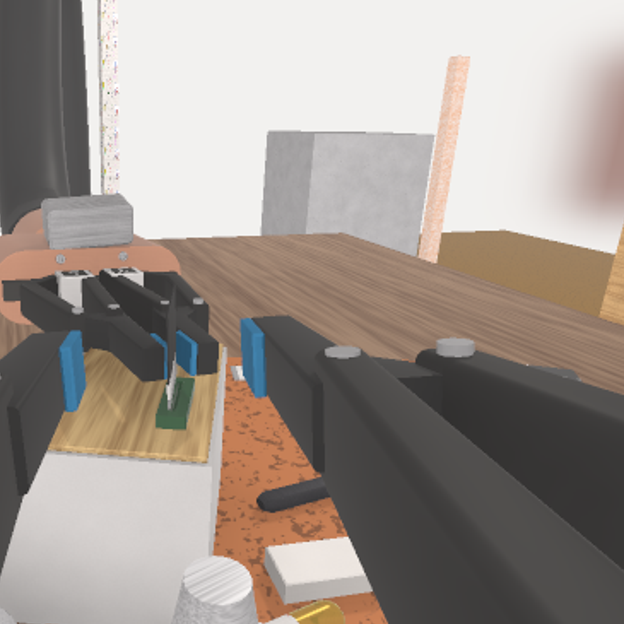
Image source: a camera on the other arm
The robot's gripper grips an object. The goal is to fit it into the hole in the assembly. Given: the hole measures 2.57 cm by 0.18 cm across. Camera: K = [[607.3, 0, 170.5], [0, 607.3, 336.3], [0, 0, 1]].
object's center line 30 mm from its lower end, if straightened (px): [173, 311]
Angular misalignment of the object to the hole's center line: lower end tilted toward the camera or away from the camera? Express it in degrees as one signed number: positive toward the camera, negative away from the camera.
-9.3
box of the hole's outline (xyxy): [169, 381, 182, 410]
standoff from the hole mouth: 3.2 mm
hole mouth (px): [176, 395]
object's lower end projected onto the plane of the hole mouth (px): [172, 397]
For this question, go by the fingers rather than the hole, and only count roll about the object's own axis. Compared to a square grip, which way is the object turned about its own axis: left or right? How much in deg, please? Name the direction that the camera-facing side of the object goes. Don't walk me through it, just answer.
left, 26.3 degrees
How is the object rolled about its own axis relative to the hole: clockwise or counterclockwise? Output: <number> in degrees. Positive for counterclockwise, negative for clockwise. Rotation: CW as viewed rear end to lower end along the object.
1.5
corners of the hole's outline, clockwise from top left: [178, 381], [182, 381], [174, 410], [169, 410]
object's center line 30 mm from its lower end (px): [171, 317]
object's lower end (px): [172, 389]
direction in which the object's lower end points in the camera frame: [0.02, 0.88, 0.48]
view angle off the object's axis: 56.2 degrees
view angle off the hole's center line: 64.9 degrees
